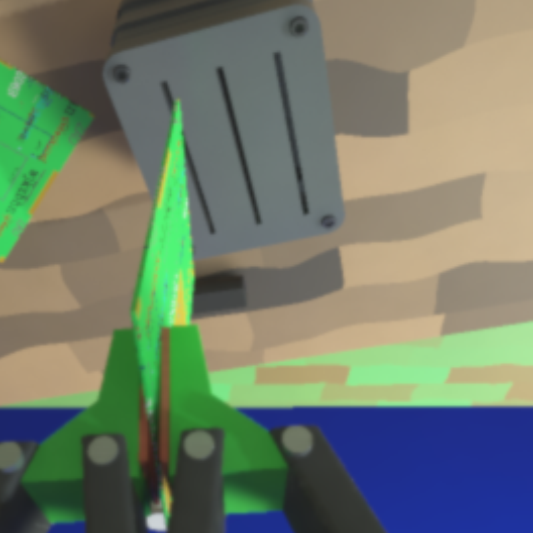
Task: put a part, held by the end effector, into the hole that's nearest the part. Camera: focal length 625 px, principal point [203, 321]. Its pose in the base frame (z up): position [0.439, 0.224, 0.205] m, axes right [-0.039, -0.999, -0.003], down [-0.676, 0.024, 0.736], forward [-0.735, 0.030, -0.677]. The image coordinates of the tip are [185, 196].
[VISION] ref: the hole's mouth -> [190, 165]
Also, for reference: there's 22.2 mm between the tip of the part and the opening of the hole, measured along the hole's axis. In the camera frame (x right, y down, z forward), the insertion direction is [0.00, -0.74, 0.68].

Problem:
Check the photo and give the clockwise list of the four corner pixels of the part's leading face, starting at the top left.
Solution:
[176, 103], [179, 103], [193, 273], [190, 273]
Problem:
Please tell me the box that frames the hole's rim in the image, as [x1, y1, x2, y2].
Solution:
[159, 81, 215, 233]
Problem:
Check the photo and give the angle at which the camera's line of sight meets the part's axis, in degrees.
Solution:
28 degrees
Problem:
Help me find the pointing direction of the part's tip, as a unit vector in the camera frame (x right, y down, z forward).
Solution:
[0.04, -0.63, 0.78]
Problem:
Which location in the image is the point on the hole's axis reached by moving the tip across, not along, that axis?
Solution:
[189, 210]
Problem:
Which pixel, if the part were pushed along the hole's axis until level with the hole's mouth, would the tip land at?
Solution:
[187, 151]
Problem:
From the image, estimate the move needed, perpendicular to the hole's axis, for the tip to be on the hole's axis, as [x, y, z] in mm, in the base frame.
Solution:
[-4.8, -0.8, 0.0]
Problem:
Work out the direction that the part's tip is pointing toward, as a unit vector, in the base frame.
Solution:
[-0.15, -0.03, -0.99]
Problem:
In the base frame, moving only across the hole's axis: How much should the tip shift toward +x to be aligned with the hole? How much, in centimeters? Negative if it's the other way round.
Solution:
-0.48
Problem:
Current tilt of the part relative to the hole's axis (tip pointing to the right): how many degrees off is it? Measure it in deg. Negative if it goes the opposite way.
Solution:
3
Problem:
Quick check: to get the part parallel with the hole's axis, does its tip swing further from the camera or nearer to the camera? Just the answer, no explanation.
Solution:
nearer
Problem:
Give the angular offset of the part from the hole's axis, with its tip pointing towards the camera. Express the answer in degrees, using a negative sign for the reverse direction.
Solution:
-8
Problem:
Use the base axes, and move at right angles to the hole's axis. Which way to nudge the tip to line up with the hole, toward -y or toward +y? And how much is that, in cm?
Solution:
-y, 0.08 cm
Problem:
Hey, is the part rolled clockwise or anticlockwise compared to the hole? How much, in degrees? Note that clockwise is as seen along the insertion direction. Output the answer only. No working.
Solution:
clockwise, 12 degrees
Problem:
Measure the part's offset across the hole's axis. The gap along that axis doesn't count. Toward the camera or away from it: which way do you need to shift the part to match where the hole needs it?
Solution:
Away
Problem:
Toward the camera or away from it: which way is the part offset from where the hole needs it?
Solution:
Toward
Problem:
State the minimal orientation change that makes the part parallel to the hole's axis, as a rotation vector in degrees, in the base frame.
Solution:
[2, -9, 0]
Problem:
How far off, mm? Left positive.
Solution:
1.2 mm
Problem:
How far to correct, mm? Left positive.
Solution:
-1.2 mm
